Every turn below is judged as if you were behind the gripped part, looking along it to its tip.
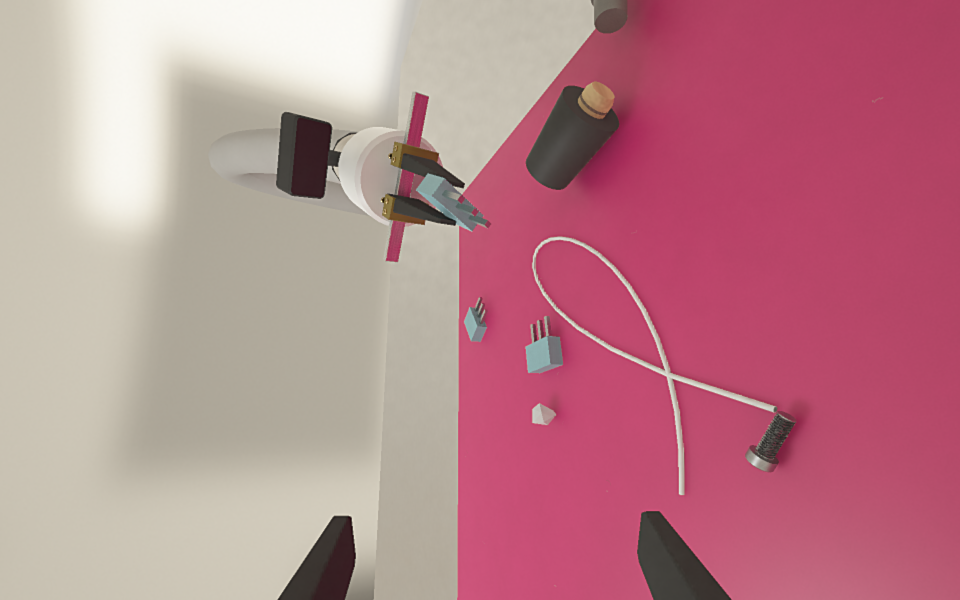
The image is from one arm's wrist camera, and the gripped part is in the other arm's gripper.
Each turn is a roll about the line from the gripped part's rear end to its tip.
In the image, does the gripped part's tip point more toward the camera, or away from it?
Toward
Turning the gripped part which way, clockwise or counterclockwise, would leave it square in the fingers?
Clockwise
